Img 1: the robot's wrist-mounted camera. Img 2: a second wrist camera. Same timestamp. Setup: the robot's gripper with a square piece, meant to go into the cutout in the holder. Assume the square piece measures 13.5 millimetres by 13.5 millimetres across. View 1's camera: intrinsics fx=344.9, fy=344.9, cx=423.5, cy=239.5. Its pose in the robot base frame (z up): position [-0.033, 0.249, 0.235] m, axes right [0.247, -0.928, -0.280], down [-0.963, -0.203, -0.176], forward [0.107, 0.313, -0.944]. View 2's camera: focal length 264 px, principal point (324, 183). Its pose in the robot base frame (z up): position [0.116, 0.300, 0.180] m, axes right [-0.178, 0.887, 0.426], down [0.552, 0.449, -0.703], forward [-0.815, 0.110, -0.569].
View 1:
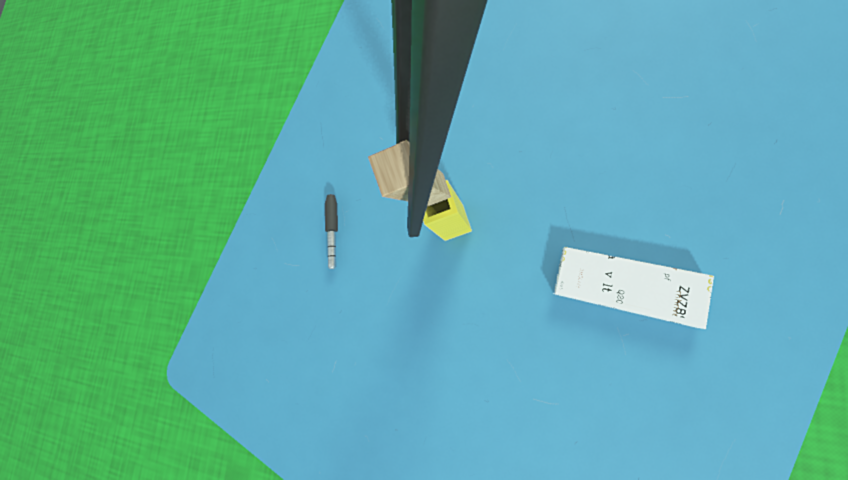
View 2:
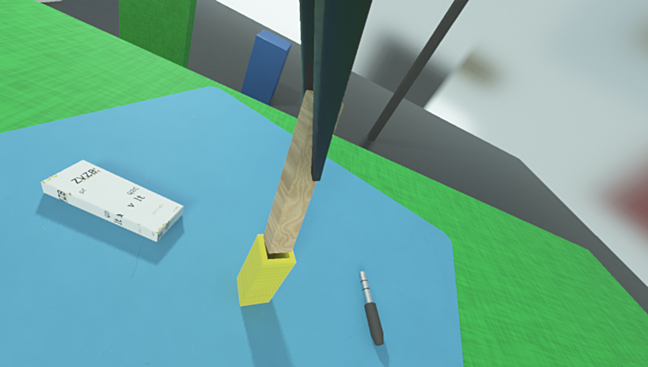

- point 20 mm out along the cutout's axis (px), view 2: (288, 228)
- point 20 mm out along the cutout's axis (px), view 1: (426, 191)
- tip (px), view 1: (436, 190)
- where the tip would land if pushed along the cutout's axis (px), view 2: (272, 253)
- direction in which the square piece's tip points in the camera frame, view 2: [-0.32, 0.86, 0.39]
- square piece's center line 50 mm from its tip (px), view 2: (301, 168)
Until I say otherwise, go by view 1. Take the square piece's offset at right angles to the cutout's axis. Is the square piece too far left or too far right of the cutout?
right
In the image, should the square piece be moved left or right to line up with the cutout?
Left
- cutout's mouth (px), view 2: (276, 248)
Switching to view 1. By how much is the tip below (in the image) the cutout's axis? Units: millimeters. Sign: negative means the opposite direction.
-4
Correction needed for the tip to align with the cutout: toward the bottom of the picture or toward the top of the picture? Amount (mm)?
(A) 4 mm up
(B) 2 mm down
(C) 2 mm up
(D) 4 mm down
D
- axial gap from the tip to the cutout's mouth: 9 mm
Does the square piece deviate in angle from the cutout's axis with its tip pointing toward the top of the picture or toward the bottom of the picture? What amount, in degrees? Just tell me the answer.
up, 14°
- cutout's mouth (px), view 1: (435, 202)
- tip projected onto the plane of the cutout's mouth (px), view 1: (439, 194)
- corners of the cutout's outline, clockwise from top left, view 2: (263, 238), (285, 238), (290, 258), (267, 259)
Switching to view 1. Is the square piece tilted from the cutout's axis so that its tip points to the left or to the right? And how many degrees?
left, 5°
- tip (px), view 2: (277, 245)
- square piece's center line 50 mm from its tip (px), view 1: (417, 180)
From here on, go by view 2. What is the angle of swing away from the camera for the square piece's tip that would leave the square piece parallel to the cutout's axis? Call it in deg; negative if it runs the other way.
12
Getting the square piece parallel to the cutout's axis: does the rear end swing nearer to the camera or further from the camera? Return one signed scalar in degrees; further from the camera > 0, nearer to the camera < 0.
-12
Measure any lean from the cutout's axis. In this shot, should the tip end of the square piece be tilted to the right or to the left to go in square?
It should be tilted to the left.
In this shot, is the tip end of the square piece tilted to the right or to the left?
It's tilted to the right.
